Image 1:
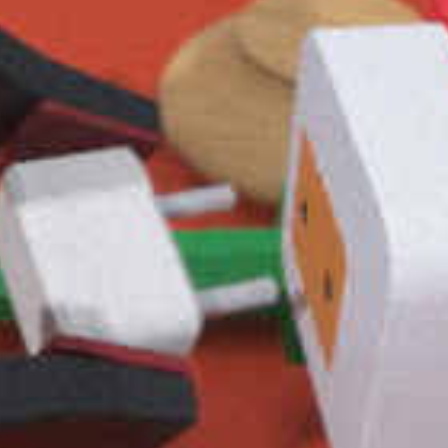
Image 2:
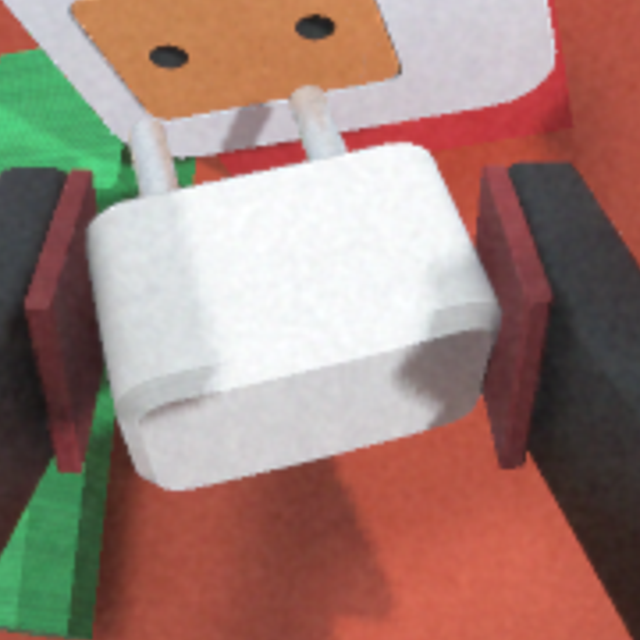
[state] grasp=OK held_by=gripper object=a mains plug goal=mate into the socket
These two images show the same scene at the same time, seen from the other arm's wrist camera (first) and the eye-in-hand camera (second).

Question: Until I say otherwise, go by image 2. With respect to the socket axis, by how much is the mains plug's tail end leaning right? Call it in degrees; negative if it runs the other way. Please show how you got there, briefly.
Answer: Tip at (225, 112)
30 mm back along its center line: (291, 325)
If it were straight, that would be at (220, 358)
The difference has a component of 69.3 px right
At about 9.97 px/mm, that's 69.3 / 9.97 = 7.0 mm
Its tail end leans asin(7.0 / 30) = 13° that way, so its tip points left
=> 13
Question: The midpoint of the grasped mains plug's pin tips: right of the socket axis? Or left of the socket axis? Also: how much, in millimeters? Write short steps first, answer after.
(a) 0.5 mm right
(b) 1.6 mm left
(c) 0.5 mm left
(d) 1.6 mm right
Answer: Tip at (225, 112), socket at (240, 42)
Gap along the axis ≈ 10.9 mm
Pushed straight in, it lands at (227, 37)
Its miss has a component of 12.8 px left
Scale that way ≈ 8.2 px/mm
Offset = 12.8 / 8.2 = 1.6 mm
=> b
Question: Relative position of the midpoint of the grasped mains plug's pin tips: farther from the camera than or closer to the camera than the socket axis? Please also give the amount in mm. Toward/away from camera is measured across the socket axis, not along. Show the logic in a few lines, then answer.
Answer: Image 2: tip at (225, 112), socket at (240, 42)
Image 1: tip at (251, 241), socket at (315, 248)
Let g be the gap along the axis, d the offset away from image 2's camera, and s the offset to the right in image 2
s ≈ -1.6 mm
In image 2 it looks 8.2 mm out along the axis: 0.8 g + 0.6 d = 8.2
In image 1 it looks 10.6 mm out along the axis: 0.98 g + 0.19 d - 0.1 s = 10.6
Solving: g = 10.8 mm, d = -0.7 mm
=> 0.7 mm closer
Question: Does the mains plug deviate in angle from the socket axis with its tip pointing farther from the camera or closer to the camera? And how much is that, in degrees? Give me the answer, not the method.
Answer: 12 degrees farther
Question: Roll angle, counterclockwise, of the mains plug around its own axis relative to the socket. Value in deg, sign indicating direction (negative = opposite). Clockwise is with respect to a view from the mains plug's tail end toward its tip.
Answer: -17
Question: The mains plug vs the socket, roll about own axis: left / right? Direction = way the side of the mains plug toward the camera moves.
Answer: Right
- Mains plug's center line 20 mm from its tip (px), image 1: (143, 262)
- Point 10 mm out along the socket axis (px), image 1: (257, 252)
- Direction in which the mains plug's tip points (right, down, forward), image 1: [0.92, -0.16, 0.35]
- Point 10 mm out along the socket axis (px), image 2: (239, 110)
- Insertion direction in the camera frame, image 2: [-0.01, -0.85, 0.52]
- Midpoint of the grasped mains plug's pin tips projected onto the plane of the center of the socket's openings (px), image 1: (315, 237)
